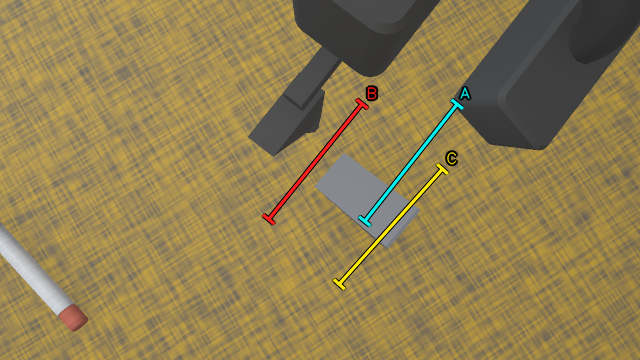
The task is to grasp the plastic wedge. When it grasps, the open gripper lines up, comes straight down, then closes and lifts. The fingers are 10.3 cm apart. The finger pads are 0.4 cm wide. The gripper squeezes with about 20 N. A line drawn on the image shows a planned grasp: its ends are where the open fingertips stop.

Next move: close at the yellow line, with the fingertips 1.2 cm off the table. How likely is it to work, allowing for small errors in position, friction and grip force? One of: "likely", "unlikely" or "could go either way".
likely
